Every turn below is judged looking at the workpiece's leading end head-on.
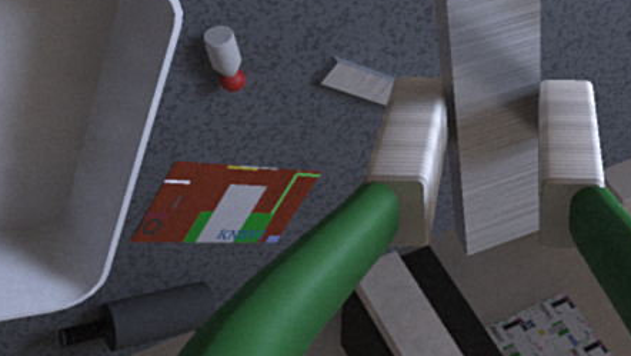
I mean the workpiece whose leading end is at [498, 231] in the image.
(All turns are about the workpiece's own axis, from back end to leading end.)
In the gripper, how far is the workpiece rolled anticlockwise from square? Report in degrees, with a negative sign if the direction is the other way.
-25
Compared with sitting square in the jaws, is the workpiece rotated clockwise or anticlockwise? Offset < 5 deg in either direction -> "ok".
Clockwise
